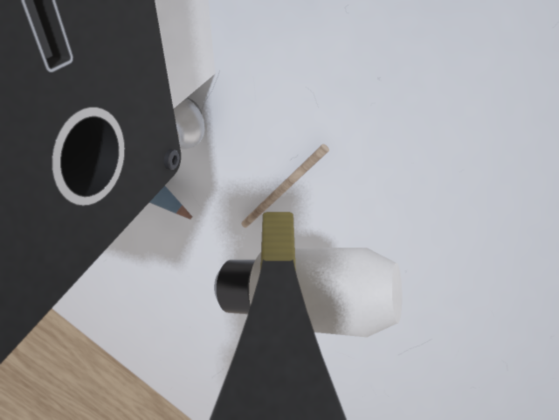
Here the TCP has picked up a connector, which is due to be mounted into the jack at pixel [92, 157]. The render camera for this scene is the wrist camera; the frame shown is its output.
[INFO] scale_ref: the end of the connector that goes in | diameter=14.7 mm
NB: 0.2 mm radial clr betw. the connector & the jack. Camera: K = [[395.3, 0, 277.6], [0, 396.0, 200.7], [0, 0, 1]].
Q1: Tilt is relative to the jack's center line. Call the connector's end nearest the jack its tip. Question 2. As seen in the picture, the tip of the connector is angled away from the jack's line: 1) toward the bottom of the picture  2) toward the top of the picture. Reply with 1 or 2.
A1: 1
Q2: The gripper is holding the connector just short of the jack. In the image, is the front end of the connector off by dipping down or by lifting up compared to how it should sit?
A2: down
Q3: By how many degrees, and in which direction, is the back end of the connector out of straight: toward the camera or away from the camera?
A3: 15°, toward the camera
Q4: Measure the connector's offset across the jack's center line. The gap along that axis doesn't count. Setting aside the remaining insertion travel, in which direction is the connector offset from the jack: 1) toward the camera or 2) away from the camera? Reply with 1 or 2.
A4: 2
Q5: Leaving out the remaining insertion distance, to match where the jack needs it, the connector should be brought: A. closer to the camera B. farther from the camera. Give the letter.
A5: A
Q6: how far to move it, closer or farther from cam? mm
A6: closer, 47 mm
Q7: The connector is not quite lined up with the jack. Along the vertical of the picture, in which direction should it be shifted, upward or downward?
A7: Upward
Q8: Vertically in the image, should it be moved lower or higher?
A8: Higher
